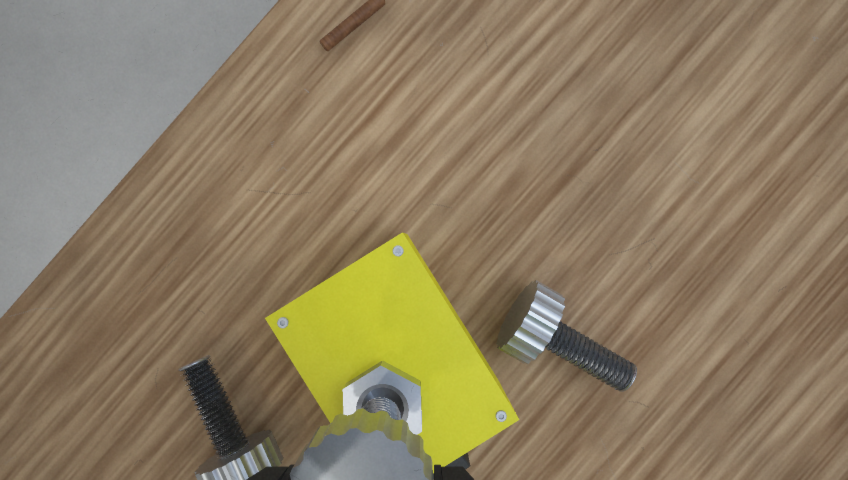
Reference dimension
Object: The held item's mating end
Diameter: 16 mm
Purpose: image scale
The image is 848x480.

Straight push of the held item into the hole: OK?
Yes. It's lined up and straight, so slide it straight in.
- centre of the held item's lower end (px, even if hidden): (380, 417)
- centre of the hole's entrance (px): (382, 410)
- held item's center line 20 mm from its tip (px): (375, 437)
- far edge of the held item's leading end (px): (375, 435)
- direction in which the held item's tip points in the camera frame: [0.00, 0.00, 1.00]
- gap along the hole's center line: 7.7 mm
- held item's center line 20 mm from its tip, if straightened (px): (375, 437)
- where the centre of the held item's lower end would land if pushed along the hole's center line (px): (382, 410)
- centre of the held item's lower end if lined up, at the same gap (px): (380, 417)
